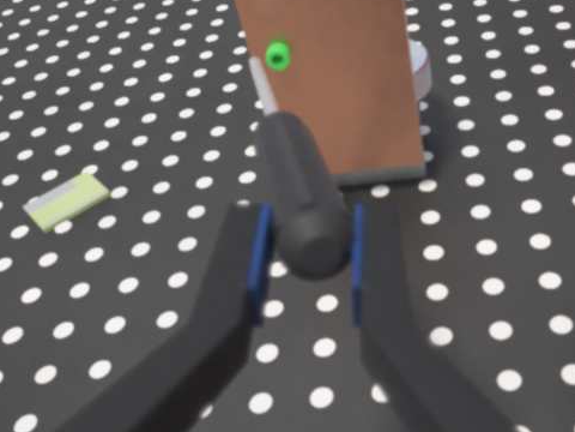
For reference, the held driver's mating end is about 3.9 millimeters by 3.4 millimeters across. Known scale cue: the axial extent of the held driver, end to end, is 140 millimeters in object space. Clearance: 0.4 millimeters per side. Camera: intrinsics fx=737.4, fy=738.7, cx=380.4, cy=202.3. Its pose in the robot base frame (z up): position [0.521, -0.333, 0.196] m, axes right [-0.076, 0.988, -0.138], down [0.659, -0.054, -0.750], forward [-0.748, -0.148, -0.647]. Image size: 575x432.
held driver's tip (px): [254, 62]
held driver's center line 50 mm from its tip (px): [268, 103]
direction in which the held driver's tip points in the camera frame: [-0.23, -0.39, 0.89]
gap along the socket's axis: 12.8 mm
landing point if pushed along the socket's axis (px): [259, 43]

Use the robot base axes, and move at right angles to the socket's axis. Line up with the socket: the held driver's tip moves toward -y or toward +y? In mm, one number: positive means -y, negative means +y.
-4.6

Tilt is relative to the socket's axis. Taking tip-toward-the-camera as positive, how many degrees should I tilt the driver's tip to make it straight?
20.1 degrees

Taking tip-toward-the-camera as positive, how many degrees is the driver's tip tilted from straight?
-20.1 degrees

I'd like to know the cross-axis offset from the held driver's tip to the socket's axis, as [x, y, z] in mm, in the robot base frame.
[-0.4, 4.6, -7.4]

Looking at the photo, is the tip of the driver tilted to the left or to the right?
To the left.

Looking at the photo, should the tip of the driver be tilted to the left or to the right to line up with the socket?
To the right.

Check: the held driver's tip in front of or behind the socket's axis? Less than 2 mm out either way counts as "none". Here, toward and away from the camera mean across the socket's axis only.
in front

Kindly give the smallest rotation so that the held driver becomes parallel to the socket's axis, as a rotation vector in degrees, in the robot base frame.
[-1, 15, -16]

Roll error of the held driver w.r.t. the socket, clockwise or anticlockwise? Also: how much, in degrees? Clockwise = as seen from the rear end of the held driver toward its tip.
Hard to tell from this view: somewhere between 15.0° clockwise and 14.0° anticlockwise. I'd look again from closer, or from another side.

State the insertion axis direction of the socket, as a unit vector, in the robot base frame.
[-1.00, -0.08, 0.00]

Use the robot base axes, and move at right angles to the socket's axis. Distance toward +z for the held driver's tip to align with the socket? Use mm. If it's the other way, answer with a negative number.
-7.4
